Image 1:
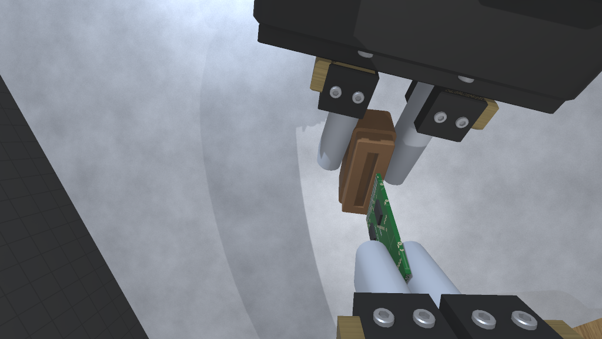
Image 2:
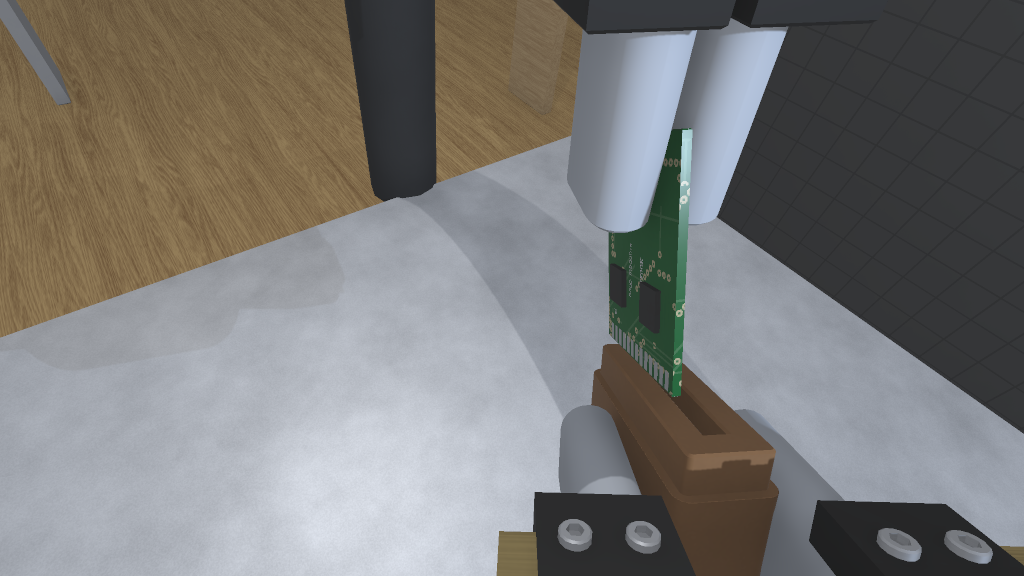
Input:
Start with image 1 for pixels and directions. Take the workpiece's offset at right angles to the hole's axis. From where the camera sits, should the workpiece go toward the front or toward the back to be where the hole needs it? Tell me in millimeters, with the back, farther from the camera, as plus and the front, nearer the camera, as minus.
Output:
-7.2 mm
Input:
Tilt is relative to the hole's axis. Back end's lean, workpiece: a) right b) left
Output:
a
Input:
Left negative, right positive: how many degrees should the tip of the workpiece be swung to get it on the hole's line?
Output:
5.3°
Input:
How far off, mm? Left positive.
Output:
-2.2 mm
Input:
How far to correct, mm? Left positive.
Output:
2.2 mm
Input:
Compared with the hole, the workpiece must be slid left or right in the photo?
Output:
Left
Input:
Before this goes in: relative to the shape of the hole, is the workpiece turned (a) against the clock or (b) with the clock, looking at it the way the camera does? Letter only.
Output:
a
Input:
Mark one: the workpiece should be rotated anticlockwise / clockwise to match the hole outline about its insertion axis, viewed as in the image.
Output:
clockwise
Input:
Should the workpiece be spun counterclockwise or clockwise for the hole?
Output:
Clockwise
